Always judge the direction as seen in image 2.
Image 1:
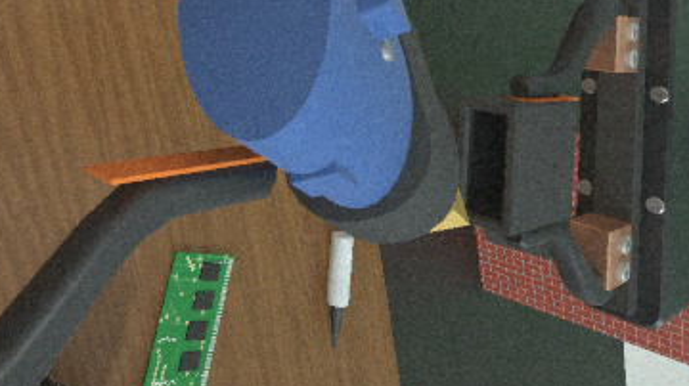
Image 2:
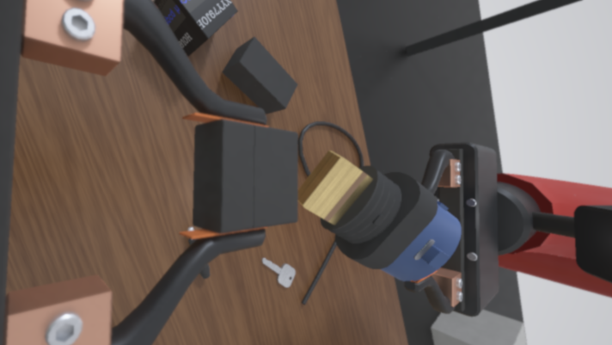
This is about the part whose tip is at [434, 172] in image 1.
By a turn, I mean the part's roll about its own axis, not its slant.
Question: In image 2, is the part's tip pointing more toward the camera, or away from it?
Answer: Toward
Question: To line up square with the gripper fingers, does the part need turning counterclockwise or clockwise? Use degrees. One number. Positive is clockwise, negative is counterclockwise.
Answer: -26
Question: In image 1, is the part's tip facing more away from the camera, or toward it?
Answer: Away
